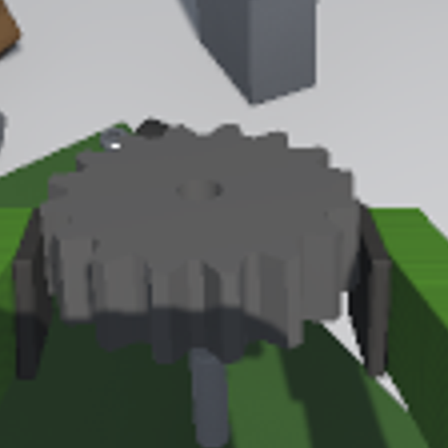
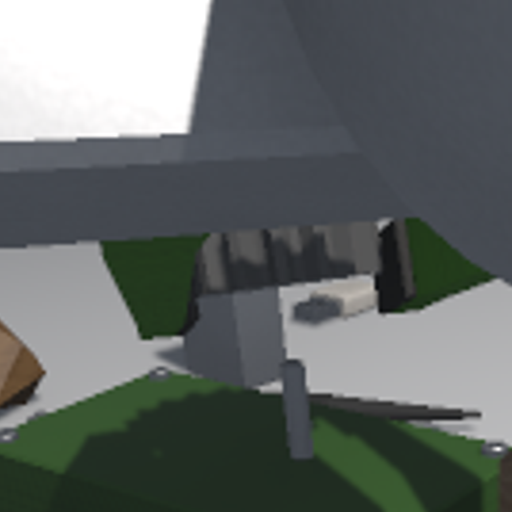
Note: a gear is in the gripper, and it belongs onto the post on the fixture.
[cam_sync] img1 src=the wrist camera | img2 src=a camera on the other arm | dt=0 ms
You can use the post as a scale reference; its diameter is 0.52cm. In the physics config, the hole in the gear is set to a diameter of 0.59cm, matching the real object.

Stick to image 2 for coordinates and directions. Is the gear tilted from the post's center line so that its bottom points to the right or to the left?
right

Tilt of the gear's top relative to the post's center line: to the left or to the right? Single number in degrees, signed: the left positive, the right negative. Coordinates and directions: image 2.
3.2

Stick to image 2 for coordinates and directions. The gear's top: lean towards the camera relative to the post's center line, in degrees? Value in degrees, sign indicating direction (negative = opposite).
-15.3
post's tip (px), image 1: [207, 346]
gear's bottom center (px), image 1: [202, 271]
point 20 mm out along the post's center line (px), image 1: [201, 249]
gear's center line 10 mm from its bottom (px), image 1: [200, 205]
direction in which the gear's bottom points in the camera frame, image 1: [0.04, 0.93, 0.37]
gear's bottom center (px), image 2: [283, 285]
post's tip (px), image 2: [291, 362]
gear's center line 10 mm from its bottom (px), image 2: [274, 234]
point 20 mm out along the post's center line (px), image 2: [280, 265]
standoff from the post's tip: 16.1 mm
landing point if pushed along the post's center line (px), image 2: [292, 362]
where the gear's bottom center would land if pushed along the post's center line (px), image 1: [207, 348]

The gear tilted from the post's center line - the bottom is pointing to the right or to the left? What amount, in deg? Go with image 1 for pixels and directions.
left, 1.1°

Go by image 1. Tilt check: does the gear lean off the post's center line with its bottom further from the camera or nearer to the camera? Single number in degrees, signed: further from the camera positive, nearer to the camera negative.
-15.6

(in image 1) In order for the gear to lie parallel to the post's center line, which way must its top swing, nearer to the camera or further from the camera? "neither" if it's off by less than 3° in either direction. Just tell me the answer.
nearer
